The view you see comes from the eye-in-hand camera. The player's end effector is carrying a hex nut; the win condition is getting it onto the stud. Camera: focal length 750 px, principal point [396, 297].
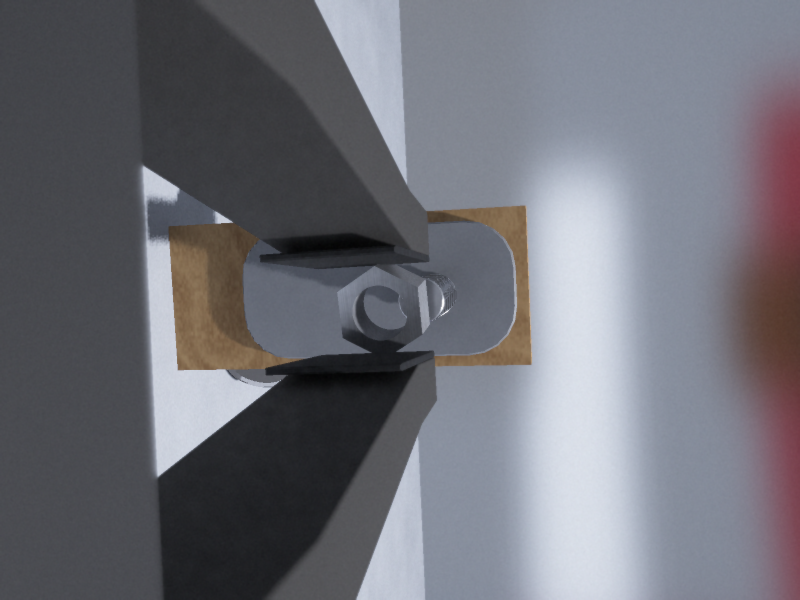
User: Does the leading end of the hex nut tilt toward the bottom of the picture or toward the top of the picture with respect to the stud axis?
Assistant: up

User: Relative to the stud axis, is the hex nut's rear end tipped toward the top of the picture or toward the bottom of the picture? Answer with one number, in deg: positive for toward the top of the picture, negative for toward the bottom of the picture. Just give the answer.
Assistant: -8

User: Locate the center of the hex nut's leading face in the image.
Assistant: [389, 303]

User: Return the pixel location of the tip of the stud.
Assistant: [420, 300]

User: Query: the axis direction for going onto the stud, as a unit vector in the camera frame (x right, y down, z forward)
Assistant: [0.20, -0.07, 0.98]

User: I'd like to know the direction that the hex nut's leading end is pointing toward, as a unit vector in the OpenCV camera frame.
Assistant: [0.22, -0.21, 0.95]

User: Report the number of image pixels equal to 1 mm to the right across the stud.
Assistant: 4.7

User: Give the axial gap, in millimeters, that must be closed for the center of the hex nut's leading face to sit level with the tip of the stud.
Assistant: Can't tell exactly when looking along the axis: about 0 to 9 mm. A look from the side would settle it.

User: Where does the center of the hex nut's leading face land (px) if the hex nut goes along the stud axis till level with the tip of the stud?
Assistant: [393, 302]

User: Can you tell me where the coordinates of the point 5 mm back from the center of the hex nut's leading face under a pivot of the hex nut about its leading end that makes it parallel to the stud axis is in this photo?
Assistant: [384, 305]
